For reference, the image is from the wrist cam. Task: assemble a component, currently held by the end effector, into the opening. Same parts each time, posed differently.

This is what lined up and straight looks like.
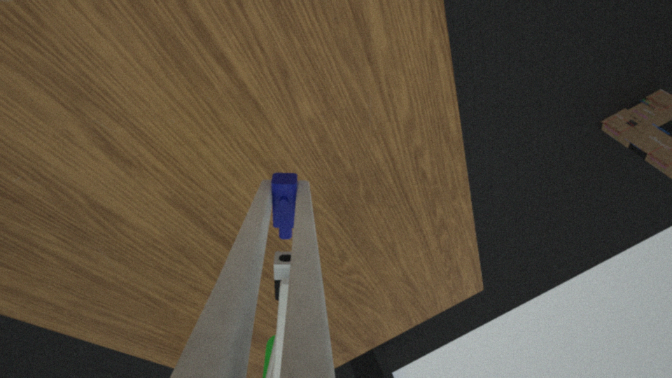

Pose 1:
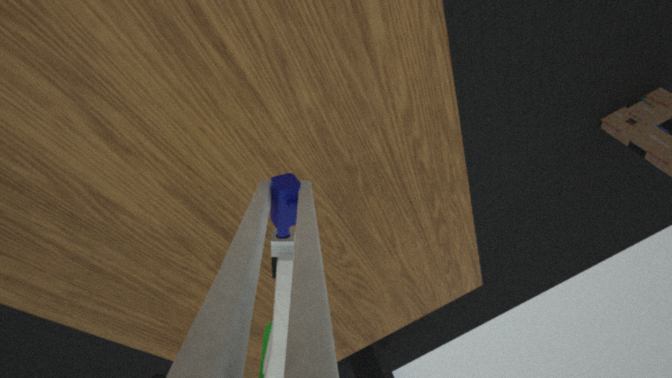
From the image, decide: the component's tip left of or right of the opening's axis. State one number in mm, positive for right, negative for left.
0.1

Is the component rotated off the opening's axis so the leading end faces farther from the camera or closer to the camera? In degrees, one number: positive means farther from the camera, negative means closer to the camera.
7
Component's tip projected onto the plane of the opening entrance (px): (283, 240)
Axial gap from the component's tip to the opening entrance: 3.8 mm
